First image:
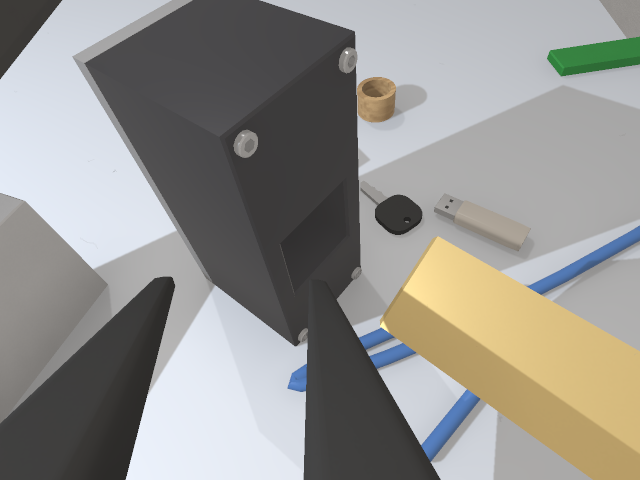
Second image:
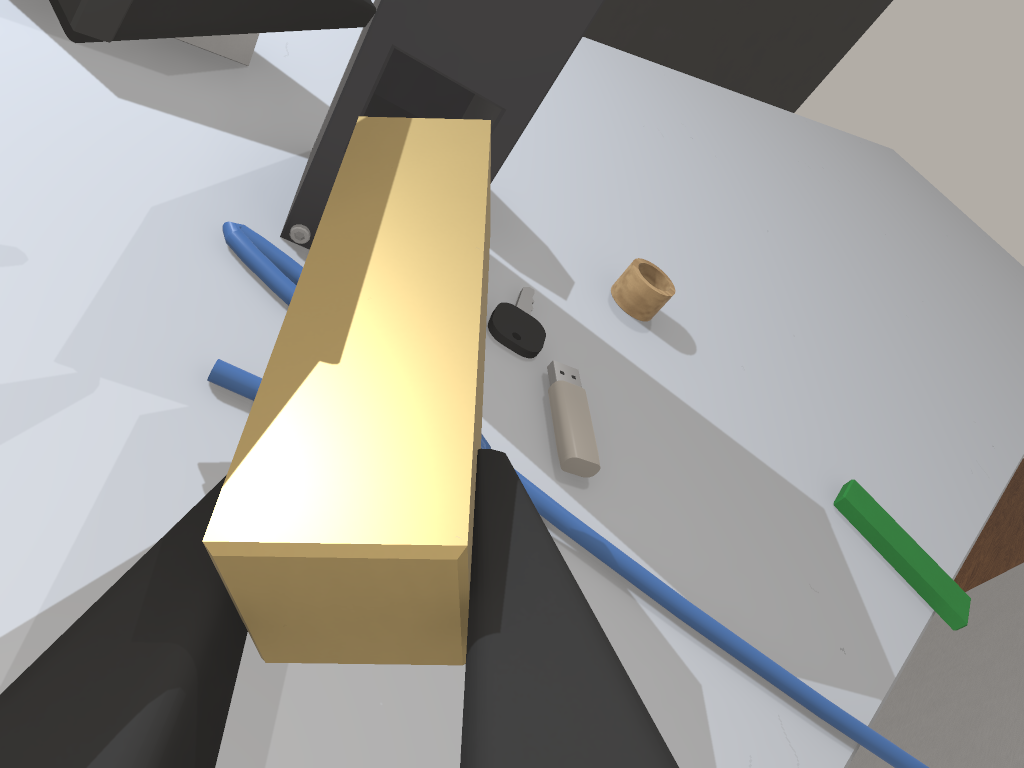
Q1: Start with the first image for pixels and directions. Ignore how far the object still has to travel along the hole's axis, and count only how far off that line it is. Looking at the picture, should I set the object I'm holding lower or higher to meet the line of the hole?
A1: lower
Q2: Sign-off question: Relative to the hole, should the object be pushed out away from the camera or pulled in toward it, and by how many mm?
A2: Out away from the camera, 7.3 mm
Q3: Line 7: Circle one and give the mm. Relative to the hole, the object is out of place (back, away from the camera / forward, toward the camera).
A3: Forward, toward the camera, 7.3 mm
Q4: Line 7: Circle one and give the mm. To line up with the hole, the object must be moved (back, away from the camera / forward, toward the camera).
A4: Back, away from the camera, 7.3 mm
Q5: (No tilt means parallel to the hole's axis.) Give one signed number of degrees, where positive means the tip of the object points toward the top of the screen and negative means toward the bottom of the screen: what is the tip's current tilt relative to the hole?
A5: 2
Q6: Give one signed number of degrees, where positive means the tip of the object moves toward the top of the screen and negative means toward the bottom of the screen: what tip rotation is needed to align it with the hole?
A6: -2
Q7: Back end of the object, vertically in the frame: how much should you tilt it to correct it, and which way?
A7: 2°, up
